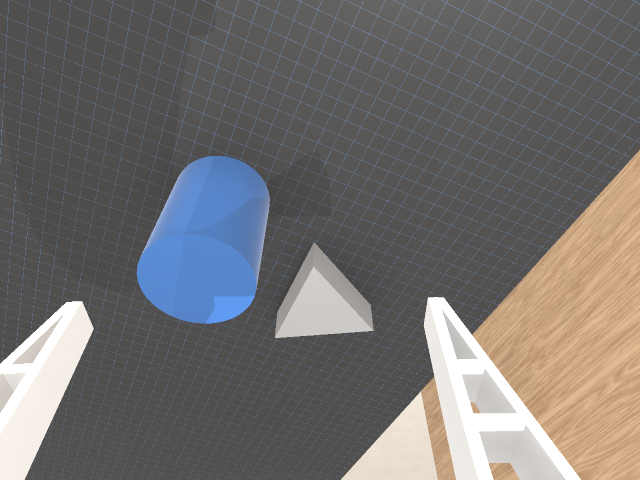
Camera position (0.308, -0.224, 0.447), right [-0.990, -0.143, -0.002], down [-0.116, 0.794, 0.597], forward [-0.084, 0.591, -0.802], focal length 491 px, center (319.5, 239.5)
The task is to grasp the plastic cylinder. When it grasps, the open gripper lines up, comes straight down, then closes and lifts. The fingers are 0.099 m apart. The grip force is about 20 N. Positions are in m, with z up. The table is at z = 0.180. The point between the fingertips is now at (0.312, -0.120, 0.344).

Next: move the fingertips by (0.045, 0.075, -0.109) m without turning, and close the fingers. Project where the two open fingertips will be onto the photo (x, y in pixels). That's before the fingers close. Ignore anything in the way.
(96, 260) and (275, 258)

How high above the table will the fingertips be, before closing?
0.056 m

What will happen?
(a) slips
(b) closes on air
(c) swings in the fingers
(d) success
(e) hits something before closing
d

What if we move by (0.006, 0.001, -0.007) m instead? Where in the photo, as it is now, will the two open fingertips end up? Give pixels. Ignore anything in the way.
(76, 299) and (402, 295)
